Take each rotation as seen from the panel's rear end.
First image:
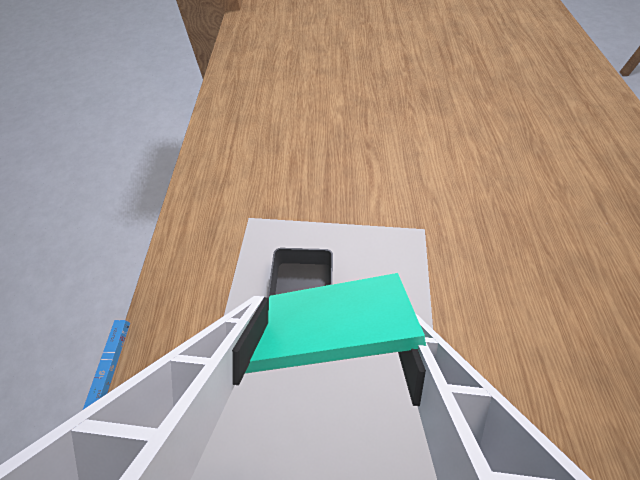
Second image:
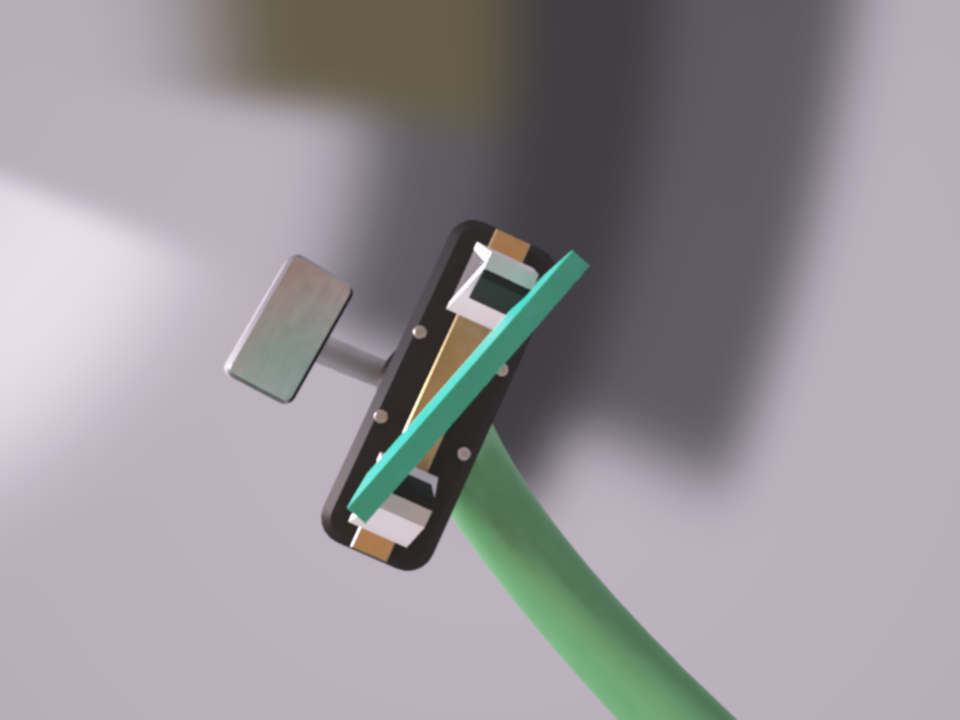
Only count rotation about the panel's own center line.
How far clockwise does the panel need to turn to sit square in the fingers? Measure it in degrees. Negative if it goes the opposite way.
17
